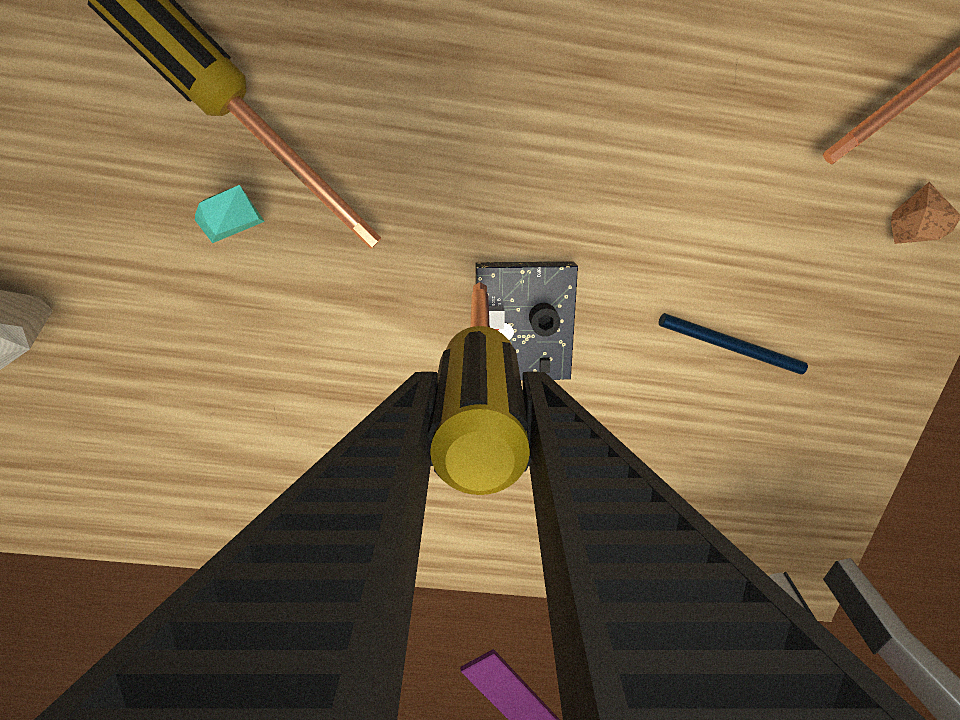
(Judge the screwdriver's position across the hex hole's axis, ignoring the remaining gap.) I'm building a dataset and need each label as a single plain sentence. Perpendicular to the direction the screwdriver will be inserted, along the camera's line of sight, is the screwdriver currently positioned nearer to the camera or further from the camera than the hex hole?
It is positioned nearer to the camera.
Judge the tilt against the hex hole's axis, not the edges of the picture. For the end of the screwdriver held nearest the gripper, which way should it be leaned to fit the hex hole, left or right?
right
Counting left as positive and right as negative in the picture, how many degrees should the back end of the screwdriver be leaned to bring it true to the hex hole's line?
-2.5°
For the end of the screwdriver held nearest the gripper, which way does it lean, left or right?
left
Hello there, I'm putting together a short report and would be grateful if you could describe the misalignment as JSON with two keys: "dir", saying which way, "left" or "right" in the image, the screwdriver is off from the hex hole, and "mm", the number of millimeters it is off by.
{"dir": "left", "mm": 19.8}
